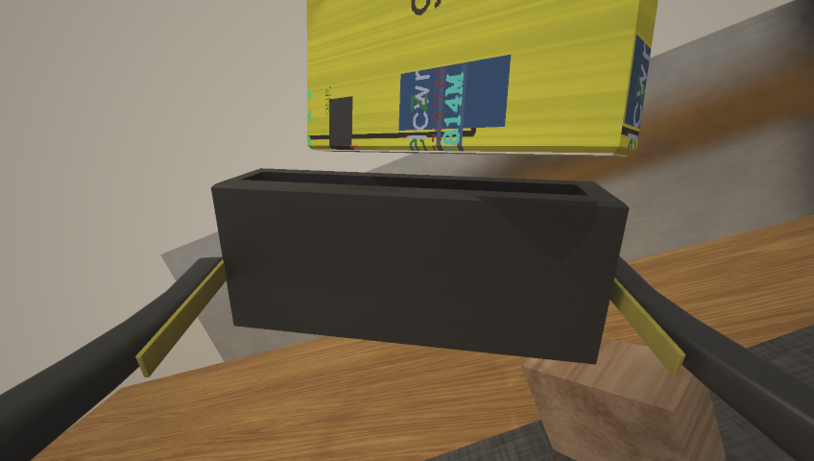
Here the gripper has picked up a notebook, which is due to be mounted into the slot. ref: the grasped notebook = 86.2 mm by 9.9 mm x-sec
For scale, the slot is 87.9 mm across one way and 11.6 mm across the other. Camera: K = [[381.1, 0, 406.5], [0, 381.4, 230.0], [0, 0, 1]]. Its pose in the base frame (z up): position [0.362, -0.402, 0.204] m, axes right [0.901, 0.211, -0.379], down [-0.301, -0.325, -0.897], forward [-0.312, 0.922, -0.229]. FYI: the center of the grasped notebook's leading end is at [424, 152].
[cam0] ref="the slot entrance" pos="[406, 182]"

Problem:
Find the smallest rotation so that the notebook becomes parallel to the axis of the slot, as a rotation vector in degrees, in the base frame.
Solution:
[9, 0, -4]
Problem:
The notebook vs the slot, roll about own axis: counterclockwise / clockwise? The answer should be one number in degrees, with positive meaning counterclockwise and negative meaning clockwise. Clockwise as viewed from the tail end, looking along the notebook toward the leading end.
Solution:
-35
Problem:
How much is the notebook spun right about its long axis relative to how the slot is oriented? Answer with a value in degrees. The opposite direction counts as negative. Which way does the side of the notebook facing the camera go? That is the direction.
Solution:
-35
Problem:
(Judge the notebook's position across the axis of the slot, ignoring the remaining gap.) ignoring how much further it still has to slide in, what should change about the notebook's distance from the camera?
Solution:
make it farther
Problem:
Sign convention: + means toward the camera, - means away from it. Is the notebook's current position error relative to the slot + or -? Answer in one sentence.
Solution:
The error is +.
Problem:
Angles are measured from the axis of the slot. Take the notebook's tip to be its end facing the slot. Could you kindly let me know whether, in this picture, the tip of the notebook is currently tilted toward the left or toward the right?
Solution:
The tip is tilted toward the left.
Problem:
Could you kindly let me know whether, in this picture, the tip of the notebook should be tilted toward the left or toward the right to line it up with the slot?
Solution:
The tip should be tilted toward the right.
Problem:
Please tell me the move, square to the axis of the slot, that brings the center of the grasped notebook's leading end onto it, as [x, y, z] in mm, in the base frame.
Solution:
[-5.3, 6.6, 2.3]
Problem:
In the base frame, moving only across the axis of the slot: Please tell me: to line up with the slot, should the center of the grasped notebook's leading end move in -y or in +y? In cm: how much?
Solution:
0.66 cm +y
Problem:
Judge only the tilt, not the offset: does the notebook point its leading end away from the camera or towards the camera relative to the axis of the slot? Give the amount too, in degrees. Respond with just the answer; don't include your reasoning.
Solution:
9 deg towards
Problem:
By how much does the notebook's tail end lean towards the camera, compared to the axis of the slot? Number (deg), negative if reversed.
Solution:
-9
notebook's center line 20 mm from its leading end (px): [429, 63]
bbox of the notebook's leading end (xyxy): [311, 150, 630, 157]
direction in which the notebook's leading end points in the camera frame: [-0.04, 0.98, 0.17]
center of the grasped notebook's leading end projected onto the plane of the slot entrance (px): [423, 189]
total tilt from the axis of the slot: 10 deg
